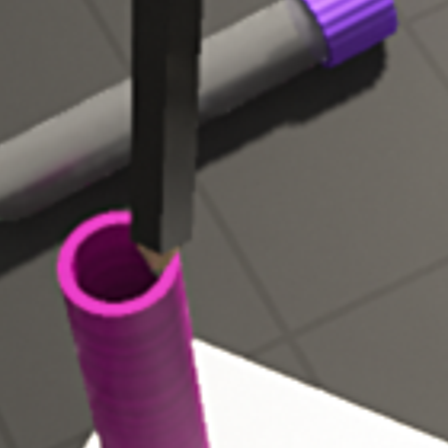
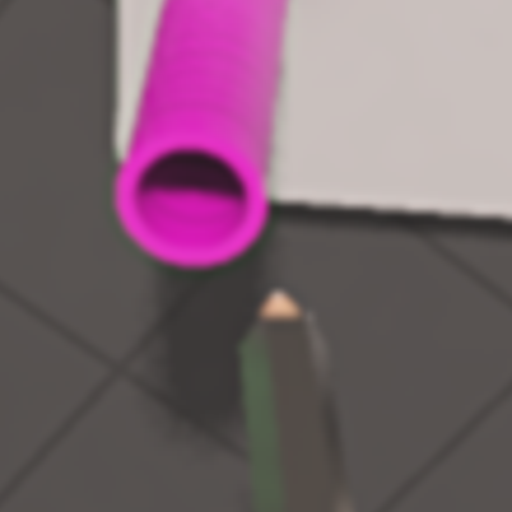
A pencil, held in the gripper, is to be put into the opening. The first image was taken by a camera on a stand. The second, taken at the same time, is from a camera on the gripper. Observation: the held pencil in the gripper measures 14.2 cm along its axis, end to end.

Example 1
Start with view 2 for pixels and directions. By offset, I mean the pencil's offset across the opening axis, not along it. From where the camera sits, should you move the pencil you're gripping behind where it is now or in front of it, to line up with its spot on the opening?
In front
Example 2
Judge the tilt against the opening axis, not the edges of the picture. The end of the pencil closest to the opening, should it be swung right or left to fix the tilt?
It should be swung right.
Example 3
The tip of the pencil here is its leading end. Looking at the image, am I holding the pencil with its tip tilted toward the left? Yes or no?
Yes
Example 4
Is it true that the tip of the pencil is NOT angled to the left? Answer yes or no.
no
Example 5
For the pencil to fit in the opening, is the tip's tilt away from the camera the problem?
Yes
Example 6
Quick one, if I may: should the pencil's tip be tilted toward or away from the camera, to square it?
Toward
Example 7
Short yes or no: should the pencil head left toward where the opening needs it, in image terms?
Yes
